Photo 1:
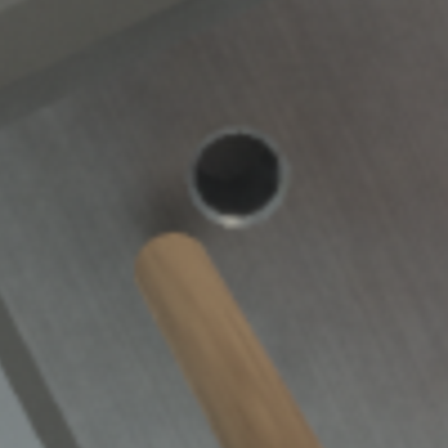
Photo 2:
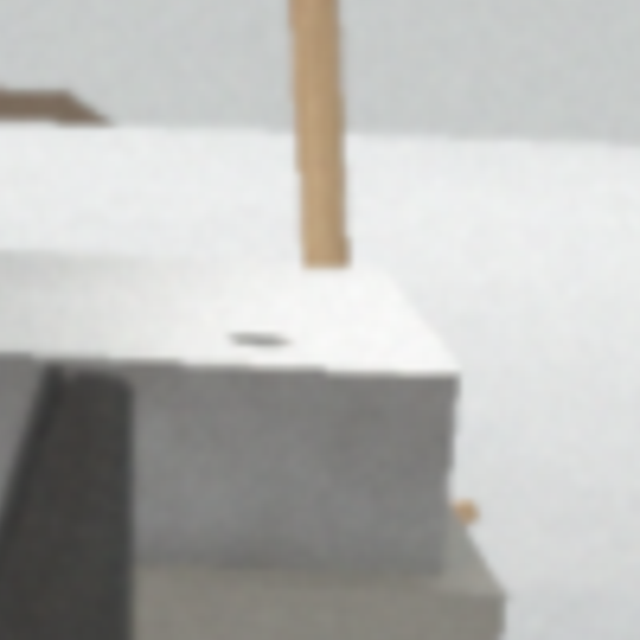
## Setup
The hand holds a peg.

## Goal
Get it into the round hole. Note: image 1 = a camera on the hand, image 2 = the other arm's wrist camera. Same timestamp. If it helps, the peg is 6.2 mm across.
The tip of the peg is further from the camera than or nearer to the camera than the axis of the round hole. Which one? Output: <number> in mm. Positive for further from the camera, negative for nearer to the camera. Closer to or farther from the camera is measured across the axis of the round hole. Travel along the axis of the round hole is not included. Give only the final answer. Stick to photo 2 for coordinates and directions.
3.9

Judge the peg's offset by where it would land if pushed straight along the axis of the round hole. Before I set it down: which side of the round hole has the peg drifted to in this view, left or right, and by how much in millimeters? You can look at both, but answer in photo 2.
Right, 7.4 millimeters

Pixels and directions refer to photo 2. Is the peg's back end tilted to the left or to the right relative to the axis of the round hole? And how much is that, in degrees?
Left, 7 degrees

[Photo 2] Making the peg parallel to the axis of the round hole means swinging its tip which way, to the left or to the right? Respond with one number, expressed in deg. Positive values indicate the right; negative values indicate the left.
-7

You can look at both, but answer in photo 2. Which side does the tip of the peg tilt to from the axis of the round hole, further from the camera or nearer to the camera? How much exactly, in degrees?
Nearer, 12 degrees

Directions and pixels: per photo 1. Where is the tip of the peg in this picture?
(171, 268)

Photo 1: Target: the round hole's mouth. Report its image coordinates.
(237, 176)

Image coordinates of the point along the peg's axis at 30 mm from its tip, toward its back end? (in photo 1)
(261, 430)

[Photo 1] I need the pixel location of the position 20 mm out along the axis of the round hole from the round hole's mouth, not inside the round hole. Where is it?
(254, 226)

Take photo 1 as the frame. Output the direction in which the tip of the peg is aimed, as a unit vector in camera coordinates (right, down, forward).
[-0.26, -0.53, 0.81]

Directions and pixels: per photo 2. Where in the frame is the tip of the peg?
(326, 271)

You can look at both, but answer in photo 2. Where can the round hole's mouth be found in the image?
(258, 339)

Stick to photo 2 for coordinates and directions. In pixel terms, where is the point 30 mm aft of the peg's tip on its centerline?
(314, 21)

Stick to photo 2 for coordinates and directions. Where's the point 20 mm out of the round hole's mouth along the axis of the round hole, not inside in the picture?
(270, 173)

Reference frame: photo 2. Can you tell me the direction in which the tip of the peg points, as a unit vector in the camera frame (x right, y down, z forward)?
[0.04, 1.00, 0.02]

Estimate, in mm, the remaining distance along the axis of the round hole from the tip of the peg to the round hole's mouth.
8.1 mm

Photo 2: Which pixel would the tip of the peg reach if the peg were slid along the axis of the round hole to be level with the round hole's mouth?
(321, 337)

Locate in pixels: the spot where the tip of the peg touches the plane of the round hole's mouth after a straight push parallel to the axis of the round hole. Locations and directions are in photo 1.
(167, 247)

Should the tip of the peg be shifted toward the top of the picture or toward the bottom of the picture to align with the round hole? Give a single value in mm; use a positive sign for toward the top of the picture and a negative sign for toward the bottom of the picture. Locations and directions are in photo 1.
5.9

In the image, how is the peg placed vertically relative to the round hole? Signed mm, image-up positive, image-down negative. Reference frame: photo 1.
-5.9 mm
